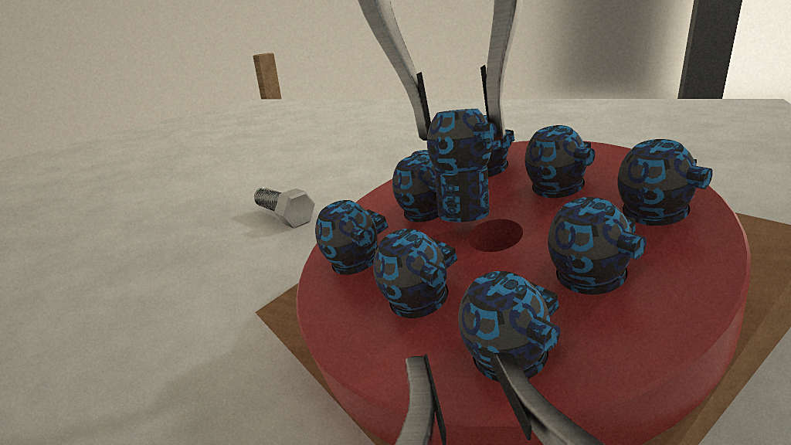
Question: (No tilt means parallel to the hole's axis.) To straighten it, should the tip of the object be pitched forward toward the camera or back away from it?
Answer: The tip should be pitched back away from the camera.

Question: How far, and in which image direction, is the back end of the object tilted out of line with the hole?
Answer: 8.6° to the right

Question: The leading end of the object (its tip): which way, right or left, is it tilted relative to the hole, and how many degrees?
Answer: Left, 8.6°

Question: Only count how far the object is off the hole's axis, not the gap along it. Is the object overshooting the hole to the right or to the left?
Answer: left

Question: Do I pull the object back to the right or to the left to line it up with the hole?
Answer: right

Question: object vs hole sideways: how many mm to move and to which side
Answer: 14.1 mm, right

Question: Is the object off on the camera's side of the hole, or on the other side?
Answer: the other side

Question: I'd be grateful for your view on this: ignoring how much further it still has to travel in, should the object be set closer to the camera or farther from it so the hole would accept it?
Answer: closer

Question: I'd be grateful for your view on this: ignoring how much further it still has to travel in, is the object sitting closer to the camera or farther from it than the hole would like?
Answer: farther
